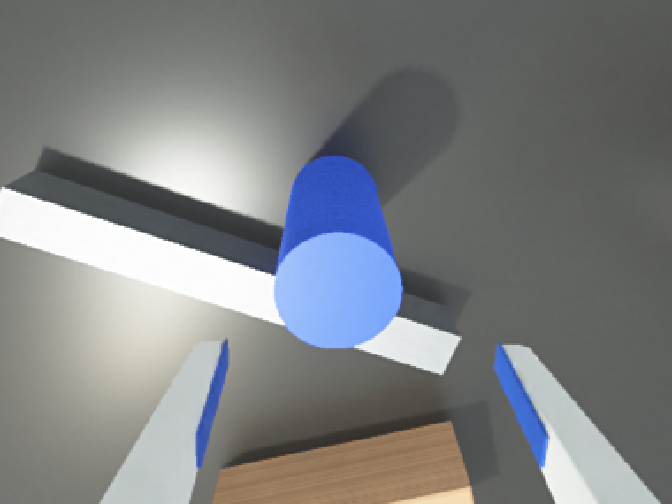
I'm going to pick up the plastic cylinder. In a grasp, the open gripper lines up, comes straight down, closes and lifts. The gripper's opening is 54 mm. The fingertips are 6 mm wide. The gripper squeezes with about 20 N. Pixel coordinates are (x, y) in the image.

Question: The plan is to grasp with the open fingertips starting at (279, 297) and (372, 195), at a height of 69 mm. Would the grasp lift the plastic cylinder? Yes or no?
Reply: Yes
